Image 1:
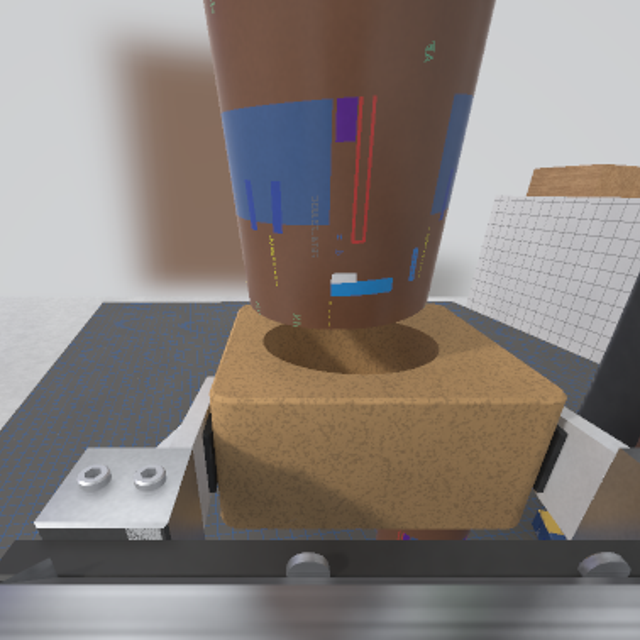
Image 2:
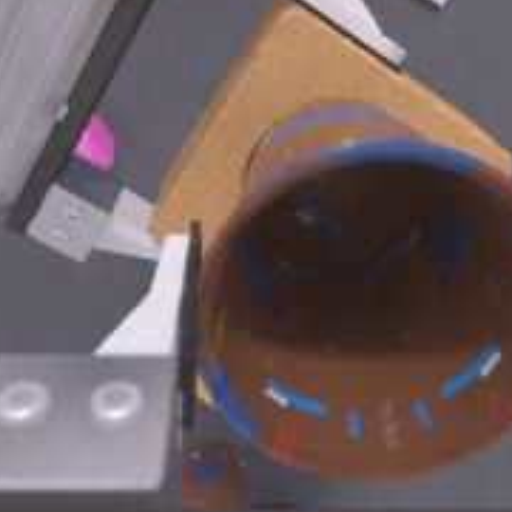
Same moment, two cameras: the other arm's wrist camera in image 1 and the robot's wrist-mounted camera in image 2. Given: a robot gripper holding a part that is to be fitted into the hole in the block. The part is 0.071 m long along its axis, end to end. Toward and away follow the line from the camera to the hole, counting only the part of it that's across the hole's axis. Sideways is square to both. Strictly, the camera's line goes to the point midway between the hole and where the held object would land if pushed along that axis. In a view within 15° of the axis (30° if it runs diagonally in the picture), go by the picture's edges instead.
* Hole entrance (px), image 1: (348, 339)
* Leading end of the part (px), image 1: (336, 295)
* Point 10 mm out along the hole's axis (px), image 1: (351, 300)
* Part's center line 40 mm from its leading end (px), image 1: (343, 70)
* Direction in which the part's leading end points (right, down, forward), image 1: [0.05, 0.83, 0.56]
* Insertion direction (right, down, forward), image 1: [0.00, 0.88, 0.48]
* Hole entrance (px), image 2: (327, 188)
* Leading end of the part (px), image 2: (334, 185)
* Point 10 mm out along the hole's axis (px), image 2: (333, 203)
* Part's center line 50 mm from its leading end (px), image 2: (360, 270)
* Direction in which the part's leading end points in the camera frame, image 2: [0.05, -0.41, 0.91]
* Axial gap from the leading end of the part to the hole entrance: 12 mm
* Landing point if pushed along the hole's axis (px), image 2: (328, 168)
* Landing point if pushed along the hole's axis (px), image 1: (333, 343)
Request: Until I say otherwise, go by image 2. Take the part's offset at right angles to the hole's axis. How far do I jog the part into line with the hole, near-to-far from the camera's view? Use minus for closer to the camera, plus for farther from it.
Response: +5 mm
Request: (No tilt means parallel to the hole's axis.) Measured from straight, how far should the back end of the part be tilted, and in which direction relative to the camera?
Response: 6°, away from the camera
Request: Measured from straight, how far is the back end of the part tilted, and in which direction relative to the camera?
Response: 6°, toward the camera
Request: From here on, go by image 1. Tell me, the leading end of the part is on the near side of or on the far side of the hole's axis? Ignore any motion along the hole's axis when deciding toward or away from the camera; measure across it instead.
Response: Near side
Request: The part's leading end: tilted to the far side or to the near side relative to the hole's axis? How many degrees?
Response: Far side, 6 degrees
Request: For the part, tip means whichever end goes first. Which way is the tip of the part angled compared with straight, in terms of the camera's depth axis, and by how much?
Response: Away from the camera, 6°
